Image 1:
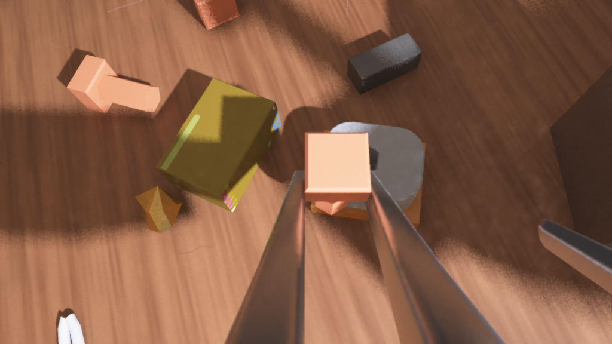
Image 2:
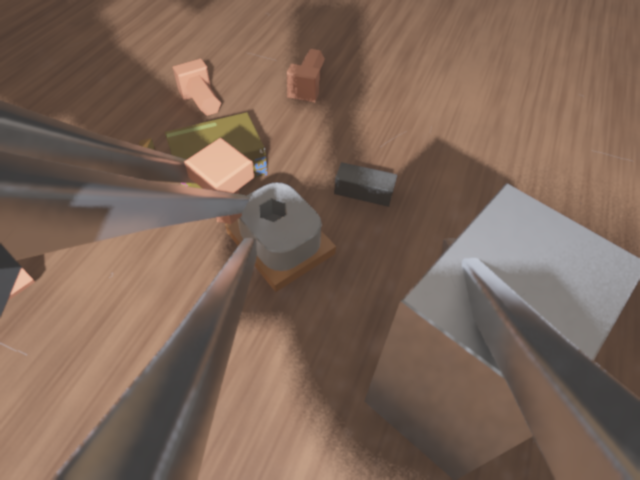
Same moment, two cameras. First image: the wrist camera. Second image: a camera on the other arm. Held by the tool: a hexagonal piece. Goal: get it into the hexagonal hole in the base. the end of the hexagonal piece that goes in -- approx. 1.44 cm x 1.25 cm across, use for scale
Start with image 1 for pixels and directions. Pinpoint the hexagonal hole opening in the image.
(361, 158)
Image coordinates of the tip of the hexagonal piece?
(330, 197)
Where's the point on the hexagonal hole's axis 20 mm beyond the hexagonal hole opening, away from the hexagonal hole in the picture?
(364, 136)
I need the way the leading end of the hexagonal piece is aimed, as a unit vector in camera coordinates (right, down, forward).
[0.00, 0.36, 0.93]
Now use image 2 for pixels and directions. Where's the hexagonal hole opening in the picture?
(272, 209)
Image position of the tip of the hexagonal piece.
(228, 212)
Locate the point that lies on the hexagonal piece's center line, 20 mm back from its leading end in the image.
(223, 187)
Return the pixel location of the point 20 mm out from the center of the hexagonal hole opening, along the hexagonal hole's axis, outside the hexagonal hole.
(270, 182)
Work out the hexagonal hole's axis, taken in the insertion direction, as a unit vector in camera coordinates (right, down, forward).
[-0.03, 0.58, 0.81]
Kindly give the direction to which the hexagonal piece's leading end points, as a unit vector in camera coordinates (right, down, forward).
[-0.06, 0.53, 0.84]
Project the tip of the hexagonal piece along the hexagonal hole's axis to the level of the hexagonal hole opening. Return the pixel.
(228, 216)
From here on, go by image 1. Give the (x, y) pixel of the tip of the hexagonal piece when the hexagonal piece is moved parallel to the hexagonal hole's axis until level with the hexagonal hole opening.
(330, 199)
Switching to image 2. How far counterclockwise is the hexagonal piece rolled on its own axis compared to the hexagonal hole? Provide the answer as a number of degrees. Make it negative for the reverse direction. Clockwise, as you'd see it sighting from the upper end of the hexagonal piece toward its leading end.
+10.1
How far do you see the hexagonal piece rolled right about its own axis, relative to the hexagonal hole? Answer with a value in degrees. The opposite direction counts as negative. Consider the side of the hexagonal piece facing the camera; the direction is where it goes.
+10.1
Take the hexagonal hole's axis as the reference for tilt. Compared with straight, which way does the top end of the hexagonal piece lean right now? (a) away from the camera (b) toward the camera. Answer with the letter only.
b
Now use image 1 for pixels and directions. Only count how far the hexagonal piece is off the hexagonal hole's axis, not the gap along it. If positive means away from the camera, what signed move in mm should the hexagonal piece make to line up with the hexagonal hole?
+19.1 mm
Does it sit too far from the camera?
No.
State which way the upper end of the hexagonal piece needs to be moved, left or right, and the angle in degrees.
Left, 3.8 degrees
